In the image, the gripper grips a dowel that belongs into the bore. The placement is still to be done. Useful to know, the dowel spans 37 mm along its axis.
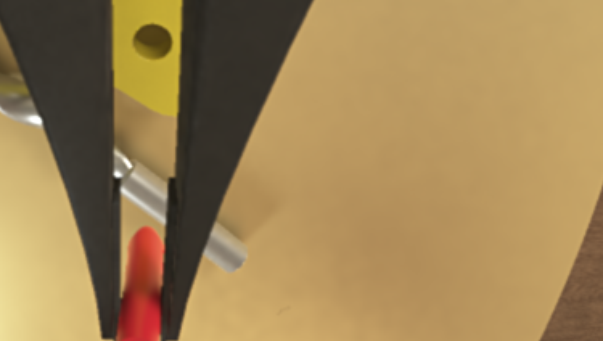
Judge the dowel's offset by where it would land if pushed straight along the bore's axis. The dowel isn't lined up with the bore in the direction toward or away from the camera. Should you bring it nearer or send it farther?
Nearer

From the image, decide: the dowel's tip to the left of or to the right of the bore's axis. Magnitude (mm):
left, 3 mm

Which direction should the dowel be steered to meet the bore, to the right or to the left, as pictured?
It should be steered to the right.

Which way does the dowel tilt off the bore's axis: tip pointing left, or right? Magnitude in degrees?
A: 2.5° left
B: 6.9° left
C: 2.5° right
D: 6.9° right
C

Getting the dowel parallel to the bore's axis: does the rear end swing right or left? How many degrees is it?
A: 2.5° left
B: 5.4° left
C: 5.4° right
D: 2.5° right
D

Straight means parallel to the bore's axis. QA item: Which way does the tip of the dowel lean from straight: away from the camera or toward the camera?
The tip leans 4.6° away from the camera.

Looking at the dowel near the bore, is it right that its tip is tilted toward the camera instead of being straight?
No

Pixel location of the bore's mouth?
(152, 42)

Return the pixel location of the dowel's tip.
(146, 235)

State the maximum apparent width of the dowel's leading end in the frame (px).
21 px

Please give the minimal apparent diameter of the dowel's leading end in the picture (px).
18 px

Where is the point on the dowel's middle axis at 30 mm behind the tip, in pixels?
(139, 327)

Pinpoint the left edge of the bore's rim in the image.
(132, 43)

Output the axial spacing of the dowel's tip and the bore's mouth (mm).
40 mm

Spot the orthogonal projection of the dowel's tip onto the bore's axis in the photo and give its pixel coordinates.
(157, 107)

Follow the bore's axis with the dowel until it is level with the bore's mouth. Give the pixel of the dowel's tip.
(145, 147)

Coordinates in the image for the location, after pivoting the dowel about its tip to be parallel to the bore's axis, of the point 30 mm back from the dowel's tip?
(146, 337)

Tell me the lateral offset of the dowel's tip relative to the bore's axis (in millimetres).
30 mm
